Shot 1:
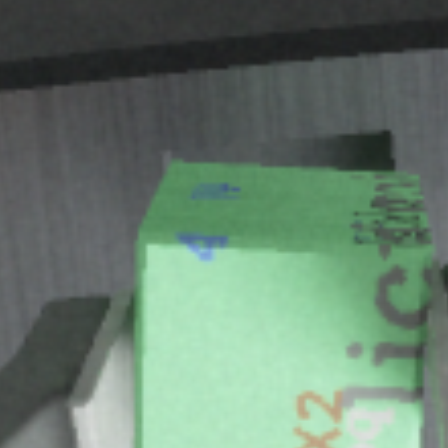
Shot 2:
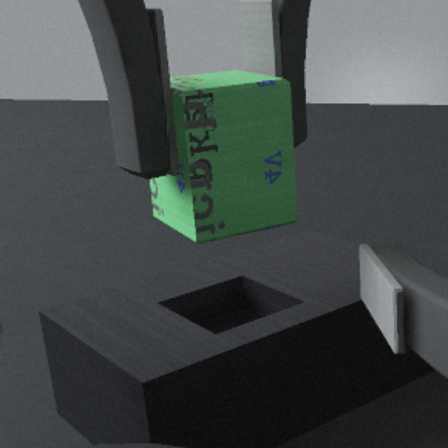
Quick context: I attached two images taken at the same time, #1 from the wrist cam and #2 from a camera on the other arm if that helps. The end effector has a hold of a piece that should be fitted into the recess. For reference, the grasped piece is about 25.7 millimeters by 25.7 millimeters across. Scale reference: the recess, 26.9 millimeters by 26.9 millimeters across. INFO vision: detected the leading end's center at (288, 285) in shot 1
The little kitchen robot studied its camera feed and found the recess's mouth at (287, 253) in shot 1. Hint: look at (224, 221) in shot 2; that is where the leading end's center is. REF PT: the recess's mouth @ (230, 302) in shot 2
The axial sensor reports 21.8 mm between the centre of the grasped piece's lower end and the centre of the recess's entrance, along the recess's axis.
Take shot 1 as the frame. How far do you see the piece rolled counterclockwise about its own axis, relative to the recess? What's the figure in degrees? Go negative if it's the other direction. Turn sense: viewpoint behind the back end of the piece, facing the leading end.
-9
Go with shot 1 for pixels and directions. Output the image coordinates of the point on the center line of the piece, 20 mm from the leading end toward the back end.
(282, 340)
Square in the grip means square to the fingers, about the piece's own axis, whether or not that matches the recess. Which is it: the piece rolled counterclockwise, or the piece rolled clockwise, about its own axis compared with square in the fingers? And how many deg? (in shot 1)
9° clockwise
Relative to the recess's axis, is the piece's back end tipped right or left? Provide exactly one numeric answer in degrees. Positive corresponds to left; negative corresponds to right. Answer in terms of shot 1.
0
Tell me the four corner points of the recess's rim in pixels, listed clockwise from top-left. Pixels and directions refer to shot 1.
(161, 152), (391, 130), (410, 351), (188, 372)
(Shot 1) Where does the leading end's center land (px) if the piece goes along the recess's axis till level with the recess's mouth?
(293, 236)
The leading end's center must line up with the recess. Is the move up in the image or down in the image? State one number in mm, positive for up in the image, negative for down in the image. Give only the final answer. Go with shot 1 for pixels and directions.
-2
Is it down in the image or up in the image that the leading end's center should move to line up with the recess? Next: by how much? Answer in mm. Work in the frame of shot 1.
2 mm down
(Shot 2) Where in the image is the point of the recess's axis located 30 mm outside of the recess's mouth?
(220, 186)
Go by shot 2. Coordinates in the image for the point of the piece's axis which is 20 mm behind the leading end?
(217, 138)
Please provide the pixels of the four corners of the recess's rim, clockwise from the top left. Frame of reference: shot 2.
(156, 302), (242, 275), (305, 302), (215, 334)
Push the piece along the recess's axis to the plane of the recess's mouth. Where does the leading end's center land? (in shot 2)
(231, 305)
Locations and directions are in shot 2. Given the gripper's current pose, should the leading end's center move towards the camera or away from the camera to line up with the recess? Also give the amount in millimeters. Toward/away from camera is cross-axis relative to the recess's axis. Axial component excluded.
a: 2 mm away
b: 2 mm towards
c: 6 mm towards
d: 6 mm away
a
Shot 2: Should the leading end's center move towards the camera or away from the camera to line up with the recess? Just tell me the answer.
Away
